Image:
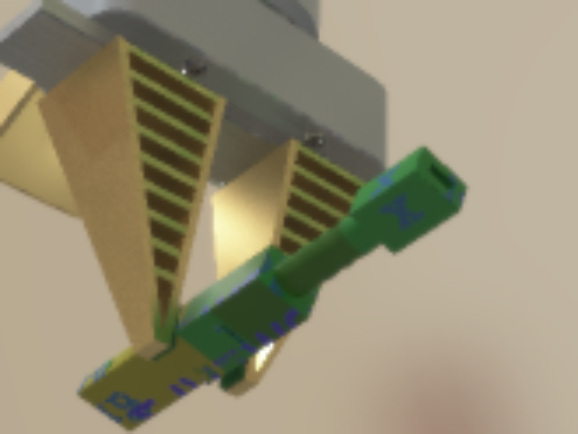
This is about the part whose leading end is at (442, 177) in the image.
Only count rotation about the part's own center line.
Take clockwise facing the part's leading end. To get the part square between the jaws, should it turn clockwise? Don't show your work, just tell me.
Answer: No

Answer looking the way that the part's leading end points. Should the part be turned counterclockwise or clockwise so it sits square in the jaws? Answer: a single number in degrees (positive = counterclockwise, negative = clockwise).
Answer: -17
